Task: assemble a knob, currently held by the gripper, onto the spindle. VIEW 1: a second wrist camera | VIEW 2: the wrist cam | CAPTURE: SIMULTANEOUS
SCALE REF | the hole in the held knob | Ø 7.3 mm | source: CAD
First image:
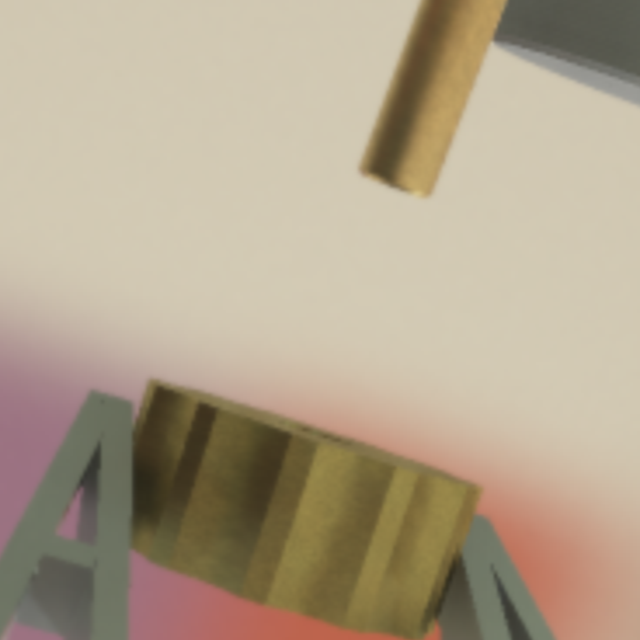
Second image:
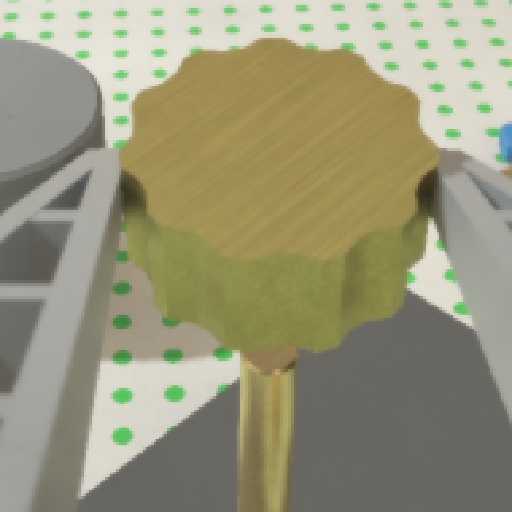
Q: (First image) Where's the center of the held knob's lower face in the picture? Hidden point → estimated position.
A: (314, 432)
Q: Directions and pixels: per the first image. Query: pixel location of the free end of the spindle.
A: (393, 186)
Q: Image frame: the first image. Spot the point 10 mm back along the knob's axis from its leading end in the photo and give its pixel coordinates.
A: (280, 537)
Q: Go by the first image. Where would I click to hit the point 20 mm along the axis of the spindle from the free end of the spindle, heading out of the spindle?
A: (313, 396)
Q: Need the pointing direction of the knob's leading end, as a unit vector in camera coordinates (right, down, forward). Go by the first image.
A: [0.31, -0.94, -0.16]
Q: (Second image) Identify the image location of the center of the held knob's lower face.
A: (274, 234)
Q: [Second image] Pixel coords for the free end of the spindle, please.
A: (269, 351)
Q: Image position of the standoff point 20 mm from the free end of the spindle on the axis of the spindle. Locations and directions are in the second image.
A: (274, 223)
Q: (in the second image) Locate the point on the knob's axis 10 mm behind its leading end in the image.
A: (277, 169)
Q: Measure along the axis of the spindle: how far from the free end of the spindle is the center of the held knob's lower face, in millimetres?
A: 22 mm
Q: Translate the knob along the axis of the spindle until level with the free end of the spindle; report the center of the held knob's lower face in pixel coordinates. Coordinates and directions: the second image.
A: (269, 379)
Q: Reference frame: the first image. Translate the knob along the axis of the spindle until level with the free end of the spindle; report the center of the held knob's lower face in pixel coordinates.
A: (406, 193)
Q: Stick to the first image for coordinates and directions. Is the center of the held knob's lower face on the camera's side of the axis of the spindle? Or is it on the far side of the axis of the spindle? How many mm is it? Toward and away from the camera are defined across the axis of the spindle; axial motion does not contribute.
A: camera's side, 4 mm
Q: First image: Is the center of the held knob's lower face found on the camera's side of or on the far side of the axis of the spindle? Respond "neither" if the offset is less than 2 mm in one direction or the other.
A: camera's side
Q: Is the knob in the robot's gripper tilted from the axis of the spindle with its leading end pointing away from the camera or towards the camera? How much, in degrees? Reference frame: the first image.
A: away, 7.7°
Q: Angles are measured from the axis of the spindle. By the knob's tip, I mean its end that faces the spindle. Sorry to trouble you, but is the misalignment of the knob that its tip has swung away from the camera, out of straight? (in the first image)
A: Yes
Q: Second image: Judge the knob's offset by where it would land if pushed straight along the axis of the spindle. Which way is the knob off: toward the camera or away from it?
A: Toward the camera, 4 mm.
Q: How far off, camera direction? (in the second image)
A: 4 mm too close to the camera.
